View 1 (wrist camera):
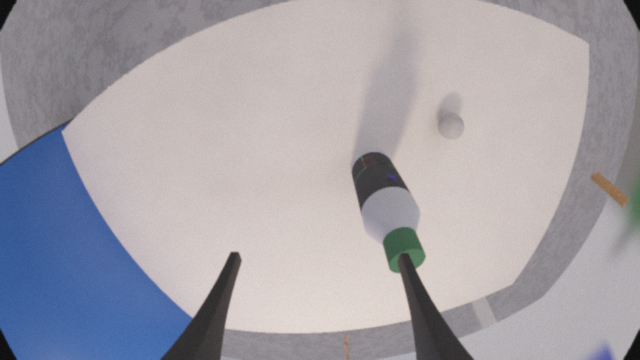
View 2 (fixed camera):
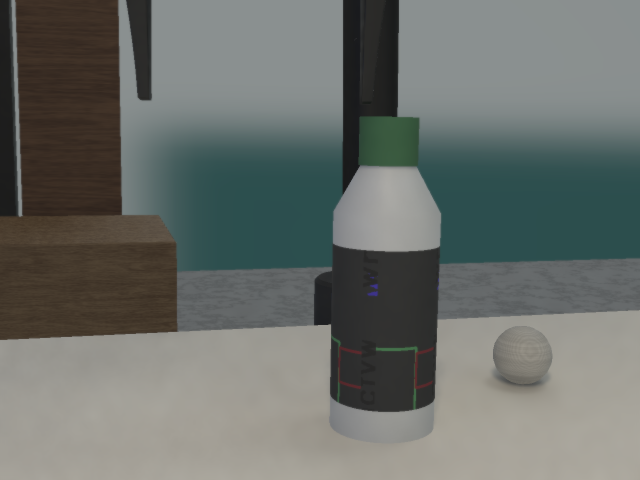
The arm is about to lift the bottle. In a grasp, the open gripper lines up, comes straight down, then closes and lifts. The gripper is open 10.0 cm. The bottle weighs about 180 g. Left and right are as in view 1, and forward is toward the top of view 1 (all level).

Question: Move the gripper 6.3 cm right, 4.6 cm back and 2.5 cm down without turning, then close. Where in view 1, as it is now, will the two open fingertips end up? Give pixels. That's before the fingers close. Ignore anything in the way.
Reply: (335, 270) and (442, 262)

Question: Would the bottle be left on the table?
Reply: Yes.

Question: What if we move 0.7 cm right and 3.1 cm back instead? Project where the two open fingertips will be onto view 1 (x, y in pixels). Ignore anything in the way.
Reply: (260, 283) and (397, 283)

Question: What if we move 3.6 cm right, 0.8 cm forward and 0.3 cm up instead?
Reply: (295, 255) and (452, 247)
